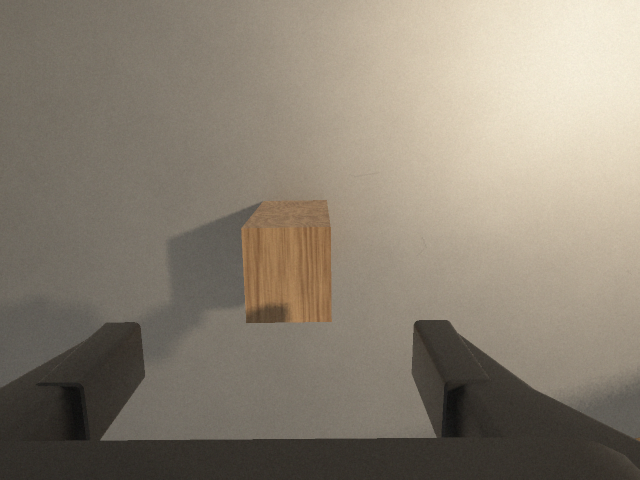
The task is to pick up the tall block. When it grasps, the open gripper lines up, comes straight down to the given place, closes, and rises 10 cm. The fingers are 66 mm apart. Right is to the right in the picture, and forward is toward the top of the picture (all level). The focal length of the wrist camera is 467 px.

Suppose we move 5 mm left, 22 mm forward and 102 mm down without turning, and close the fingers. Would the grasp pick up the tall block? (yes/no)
yes

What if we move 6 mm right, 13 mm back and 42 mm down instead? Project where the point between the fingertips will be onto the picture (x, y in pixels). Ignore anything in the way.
[305, 330]

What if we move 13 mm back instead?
[279, 395]
